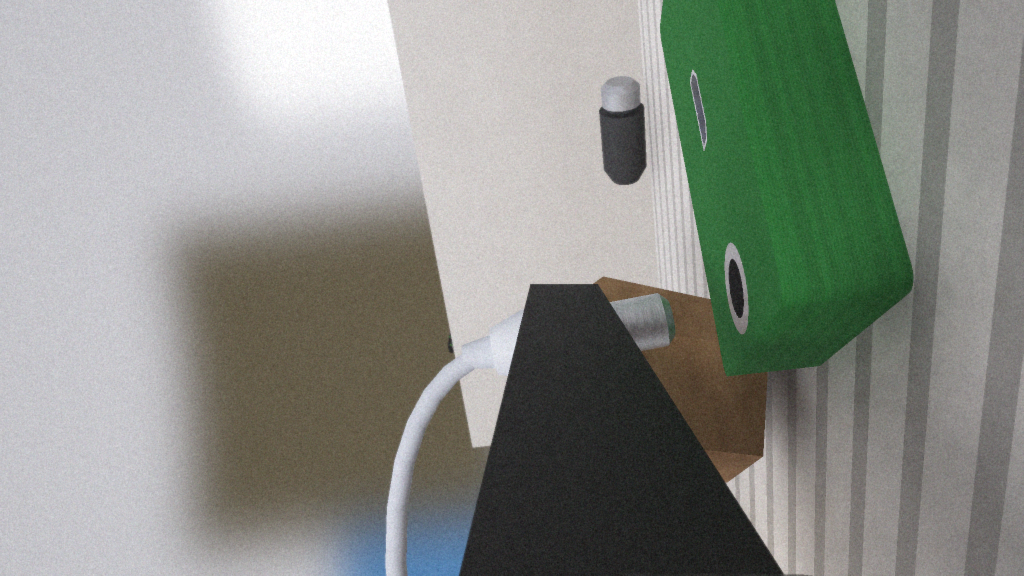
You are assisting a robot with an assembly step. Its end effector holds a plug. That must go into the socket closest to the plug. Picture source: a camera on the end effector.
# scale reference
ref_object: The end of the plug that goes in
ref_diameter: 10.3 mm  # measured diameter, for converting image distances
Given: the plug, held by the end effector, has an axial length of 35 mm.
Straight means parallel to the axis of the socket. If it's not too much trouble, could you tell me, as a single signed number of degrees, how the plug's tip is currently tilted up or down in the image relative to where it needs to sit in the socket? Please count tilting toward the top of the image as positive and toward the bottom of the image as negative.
+4°
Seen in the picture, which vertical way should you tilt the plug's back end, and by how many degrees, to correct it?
Up, 4°
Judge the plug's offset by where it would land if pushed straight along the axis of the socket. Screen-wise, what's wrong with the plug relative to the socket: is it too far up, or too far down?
It's too far down on the screen.
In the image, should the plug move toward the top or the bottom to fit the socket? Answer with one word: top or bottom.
top
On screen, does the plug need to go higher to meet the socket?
Yes
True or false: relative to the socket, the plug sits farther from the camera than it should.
True
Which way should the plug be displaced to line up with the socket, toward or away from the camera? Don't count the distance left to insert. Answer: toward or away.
toward
